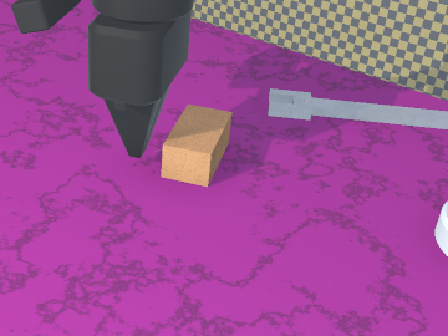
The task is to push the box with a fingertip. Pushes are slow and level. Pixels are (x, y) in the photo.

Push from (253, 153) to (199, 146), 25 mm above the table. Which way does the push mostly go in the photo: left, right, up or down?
left

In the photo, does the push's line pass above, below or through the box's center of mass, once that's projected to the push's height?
Below it

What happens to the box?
It slides, and turns clockwise by about 20° (seen from above).
